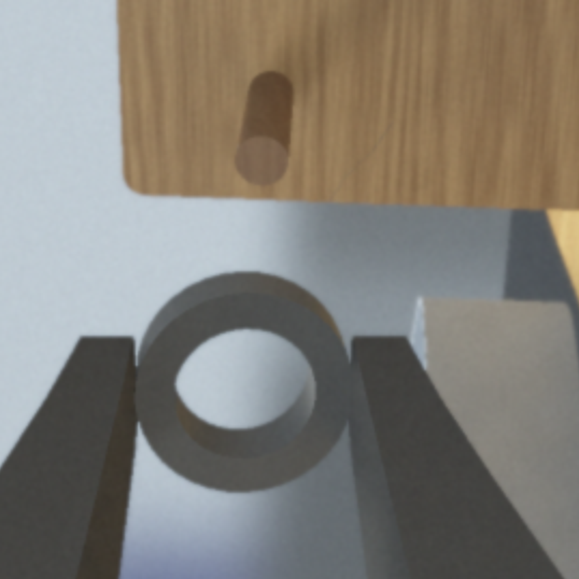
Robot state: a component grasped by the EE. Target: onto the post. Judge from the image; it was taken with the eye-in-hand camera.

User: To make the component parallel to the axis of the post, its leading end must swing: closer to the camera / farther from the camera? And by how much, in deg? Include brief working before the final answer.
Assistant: Leading end at (241, 367)
10 mm back along its center line: (249, 421)
If it were straight, that would be at (233, 430)
The difference has a component of 9.9 px closer to the camera
At about 8.92 px/mm, that's 9.9 / 8.92 = 1.1 mm
Its rear end leans asin(1.1 / 10) = 6° that way, so its leading end points farther from the camera
So: closer, 6 degrees

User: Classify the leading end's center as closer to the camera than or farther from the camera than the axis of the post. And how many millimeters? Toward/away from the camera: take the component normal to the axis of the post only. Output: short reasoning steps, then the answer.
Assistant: Leading end at (241, 367), post at (261, 161)
Gap along the axis ≈ 44.3 mm
Pushed straight on, it lands at (264, 182)
Its miss has a component of 20.9 px farther from the camera
Scale that way ≈ 6.45 px/mm
Offset = 20.9 / 6.45 = 3.2 mm
So: farther, 3.2 mm

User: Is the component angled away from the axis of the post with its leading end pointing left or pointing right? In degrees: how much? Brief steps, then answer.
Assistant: Leading end at (241, 367)
10 mm back along its center line: (249, 421)
If it were straight, that would be at (233, 430)
The difference has a component of 14.7 px right
At about 10.61 px/mm, that's 14.7 / 10.61 = 1.4 mm
Its rear end leans asin(1.4 / 10) = 8° that way, so its leading end points left
So: left, 8 degrees

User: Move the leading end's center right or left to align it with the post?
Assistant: left
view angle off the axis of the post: 24 degrees
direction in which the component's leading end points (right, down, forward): [-0.08, -0.21, 0.97]
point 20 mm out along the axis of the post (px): (252, 227)
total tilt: 10 degrees
